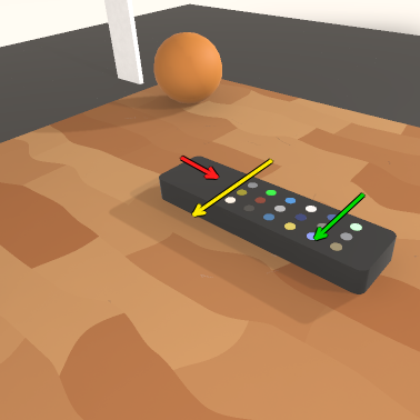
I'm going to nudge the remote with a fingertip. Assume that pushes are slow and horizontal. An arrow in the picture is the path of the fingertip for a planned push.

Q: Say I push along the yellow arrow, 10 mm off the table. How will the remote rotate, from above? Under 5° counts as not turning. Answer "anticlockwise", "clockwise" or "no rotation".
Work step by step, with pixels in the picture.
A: The push goes from (270, 161) to (194, 214).
In the picture, it goes mostly left.
The center of mass is at (265, 213).
The push's line passes above the center of mass.
Pushing left, above the center of mass, turns it counterclockwise.
Answer: anticlockwise
